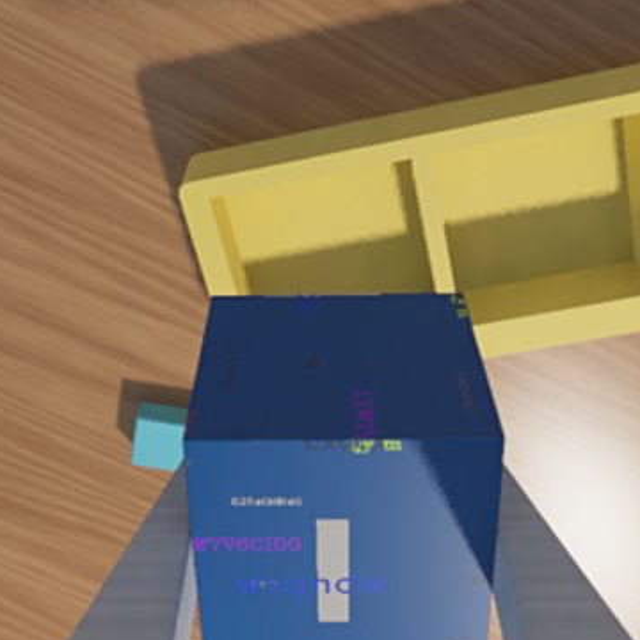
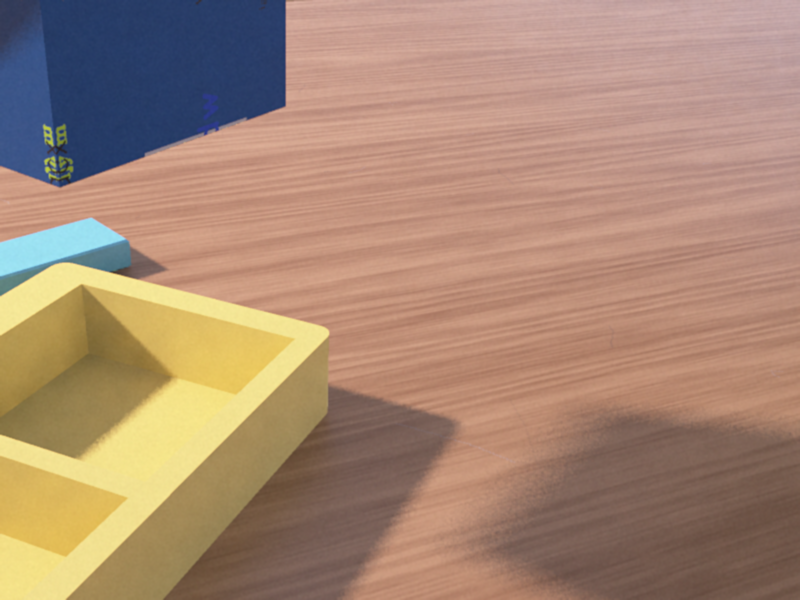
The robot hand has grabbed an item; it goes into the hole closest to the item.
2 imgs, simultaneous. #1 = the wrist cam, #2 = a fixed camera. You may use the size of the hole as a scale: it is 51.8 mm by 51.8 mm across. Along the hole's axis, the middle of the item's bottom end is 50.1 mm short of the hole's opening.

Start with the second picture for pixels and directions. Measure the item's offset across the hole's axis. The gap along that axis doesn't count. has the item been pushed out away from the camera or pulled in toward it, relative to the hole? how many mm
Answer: pushed out away from the camera, 0.7 mm

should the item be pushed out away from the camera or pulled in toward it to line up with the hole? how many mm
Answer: pulled in toward the camera, 0.7 mm

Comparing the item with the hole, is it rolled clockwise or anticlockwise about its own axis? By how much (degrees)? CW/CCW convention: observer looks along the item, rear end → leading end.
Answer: clockwise, 11.3 degrees

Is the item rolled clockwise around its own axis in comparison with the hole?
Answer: yes
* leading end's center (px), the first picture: x=337, y=395
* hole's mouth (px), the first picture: x=330, y=267
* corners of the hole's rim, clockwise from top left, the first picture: x=208, y=198, x=411, y=158, x=444, y=331, x=257, y=364
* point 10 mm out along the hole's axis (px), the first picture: x=331, y=287
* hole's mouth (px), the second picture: x=108, y=368
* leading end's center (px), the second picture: x=77, y=110
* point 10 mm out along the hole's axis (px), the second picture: x=104, y=321
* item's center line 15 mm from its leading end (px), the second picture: x=68, y=19
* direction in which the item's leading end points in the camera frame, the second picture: [-0.05, 0.88, 0.47]
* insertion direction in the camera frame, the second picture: [-0.05, 0.88, 0.47]
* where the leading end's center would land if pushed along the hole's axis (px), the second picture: x=101, y=366
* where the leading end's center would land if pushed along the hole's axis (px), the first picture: x=332, y=271
